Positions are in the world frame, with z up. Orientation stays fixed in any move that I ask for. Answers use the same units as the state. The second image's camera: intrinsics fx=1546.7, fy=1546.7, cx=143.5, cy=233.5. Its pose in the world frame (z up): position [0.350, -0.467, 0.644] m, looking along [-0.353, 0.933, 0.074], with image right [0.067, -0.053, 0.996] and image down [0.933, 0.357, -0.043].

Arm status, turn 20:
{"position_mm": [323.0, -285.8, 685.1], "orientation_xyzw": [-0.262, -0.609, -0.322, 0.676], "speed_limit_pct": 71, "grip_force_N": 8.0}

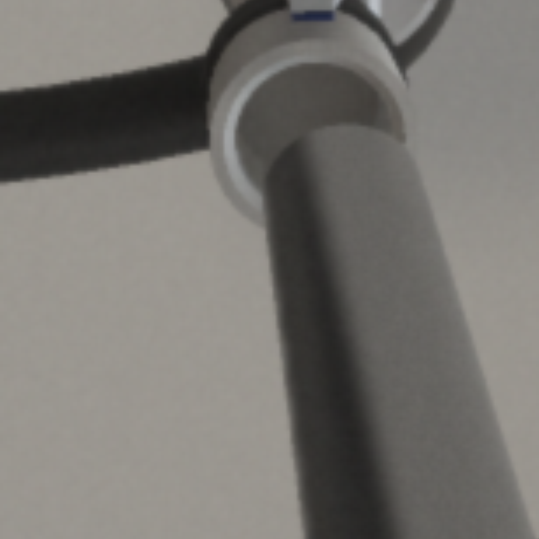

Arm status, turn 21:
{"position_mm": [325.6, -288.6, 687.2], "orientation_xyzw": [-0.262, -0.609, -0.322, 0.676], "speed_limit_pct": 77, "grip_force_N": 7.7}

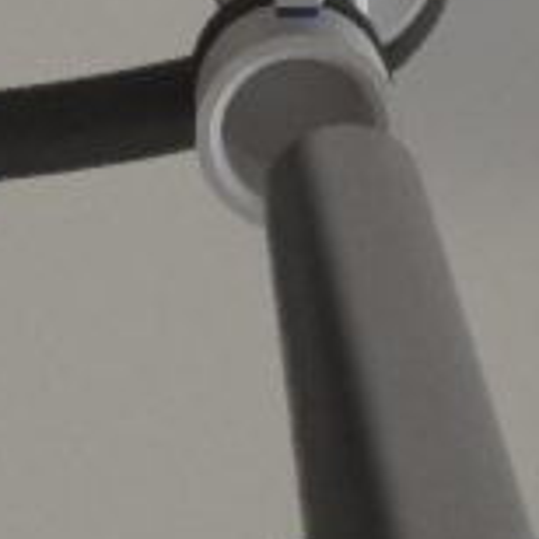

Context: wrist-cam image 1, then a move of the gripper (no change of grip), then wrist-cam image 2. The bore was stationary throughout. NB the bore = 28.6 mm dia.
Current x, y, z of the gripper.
[325.6, -288.6, 687.2]
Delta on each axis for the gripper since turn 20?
[2.6, -2.8, 2.1]
